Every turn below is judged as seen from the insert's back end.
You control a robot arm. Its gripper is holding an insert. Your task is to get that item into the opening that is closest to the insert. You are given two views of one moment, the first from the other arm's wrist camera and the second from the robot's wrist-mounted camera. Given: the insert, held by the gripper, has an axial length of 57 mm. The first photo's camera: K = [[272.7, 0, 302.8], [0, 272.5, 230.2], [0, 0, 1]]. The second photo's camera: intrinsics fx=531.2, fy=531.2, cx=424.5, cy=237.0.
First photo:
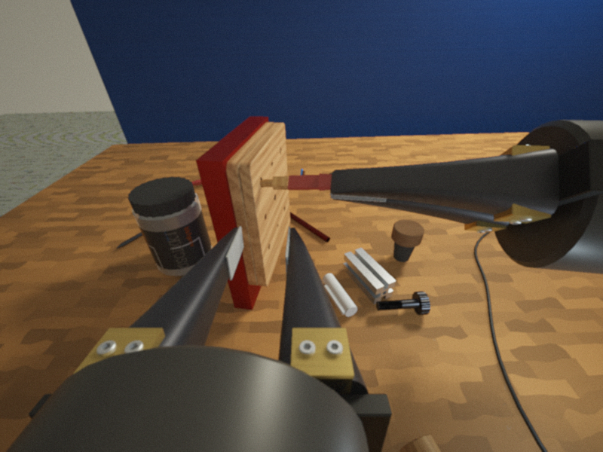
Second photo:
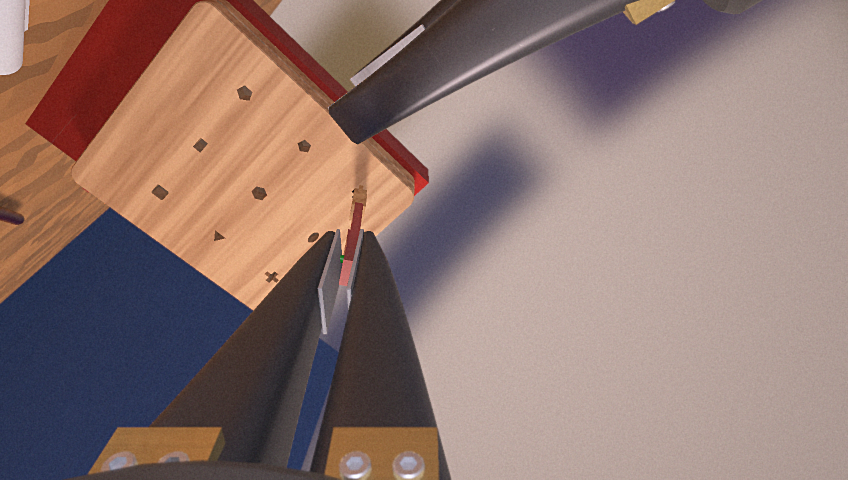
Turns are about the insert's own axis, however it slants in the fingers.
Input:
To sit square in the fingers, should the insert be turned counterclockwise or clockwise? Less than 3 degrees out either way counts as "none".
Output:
Counterclockwise
